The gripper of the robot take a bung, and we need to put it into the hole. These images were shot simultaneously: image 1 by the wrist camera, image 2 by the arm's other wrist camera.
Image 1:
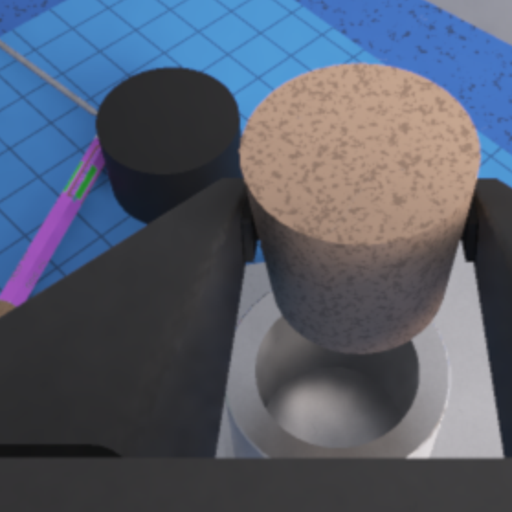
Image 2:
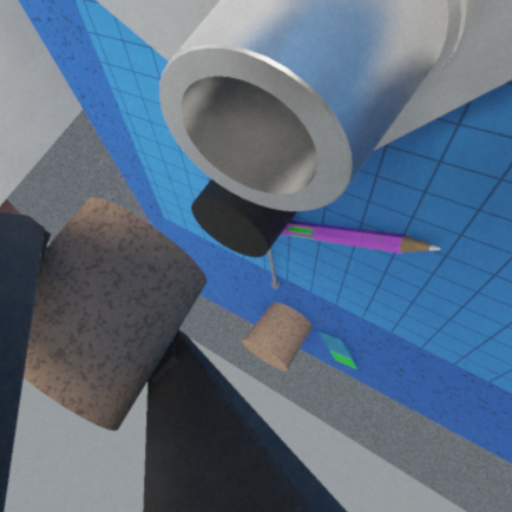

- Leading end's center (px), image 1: [358, 275]
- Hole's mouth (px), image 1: [337, 368]
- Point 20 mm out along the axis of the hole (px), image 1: [342, 320]
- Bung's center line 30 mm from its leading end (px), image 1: [360, 165]
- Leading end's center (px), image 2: [145, 243]
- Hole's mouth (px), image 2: [243, 141]
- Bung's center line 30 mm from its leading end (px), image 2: [61, 360]
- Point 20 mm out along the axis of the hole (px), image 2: [189, 210]
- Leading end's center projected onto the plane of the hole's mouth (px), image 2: [228, 136]
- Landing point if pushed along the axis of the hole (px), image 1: [349, 355]

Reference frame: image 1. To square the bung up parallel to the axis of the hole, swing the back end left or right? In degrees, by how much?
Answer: Right, 3 degrees

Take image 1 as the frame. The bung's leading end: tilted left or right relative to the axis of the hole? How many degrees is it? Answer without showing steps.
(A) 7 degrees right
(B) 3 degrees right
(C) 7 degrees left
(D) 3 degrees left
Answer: B

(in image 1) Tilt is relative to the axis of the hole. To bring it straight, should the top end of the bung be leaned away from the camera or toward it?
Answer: Lean it 2 degrees toward the camera.

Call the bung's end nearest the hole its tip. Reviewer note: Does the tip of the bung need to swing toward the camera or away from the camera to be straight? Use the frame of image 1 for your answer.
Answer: The tip needs to swing 2° away from the camera.

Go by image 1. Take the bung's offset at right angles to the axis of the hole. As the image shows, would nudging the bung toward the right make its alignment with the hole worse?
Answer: Yes

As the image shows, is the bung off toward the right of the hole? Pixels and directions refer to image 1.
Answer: Yes

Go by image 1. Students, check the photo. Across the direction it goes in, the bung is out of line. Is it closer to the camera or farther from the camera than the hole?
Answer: Farther

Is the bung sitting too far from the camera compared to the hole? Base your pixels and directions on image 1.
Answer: Yes
